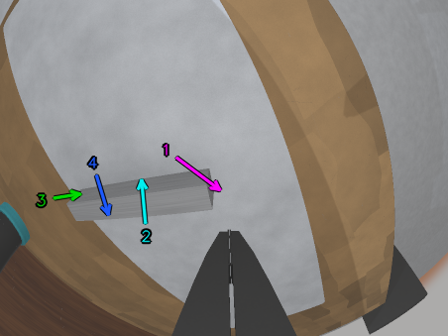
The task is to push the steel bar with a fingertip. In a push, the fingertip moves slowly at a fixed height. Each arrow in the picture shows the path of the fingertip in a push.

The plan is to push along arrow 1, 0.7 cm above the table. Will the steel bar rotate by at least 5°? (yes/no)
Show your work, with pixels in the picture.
The push goes from [177, 157] to [219, 189].
In the picture, it goes mostly right.
The center of mass is at [131, 198]. Projected to the push's height, it's at [133, 194].
The push's line passes above the center of mass.
Pushing right, above the center of mass, turns it clockwise.
Answer: yes
